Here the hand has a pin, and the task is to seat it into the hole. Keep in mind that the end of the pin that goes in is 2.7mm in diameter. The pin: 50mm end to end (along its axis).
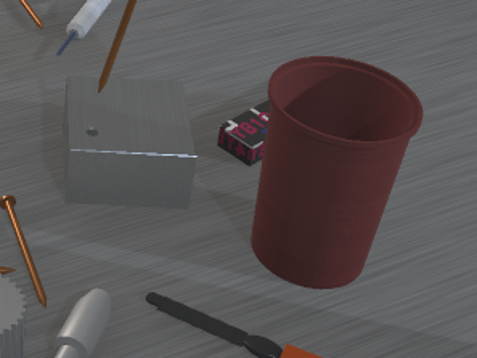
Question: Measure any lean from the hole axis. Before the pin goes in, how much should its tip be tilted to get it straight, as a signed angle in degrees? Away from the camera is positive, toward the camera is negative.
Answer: +4°

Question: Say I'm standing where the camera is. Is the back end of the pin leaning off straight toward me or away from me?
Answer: Away

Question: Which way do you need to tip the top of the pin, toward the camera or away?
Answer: toward

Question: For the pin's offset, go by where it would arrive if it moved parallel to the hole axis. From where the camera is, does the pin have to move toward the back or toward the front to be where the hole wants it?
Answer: back

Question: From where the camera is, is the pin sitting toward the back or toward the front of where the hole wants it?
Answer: front

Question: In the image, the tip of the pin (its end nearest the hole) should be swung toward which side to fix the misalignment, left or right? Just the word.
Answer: right

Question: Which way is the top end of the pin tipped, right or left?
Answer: It's tipped right.
